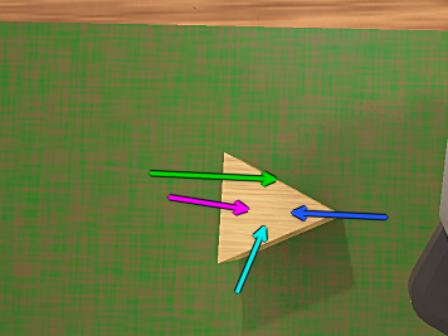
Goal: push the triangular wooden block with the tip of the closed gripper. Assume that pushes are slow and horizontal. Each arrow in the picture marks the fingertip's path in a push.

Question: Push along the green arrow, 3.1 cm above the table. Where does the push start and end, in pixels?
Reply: From (151, 173) to (274, 179)

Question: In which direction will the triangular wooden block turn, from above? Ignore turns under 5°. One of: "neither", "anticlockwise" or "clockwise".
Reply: clockwise
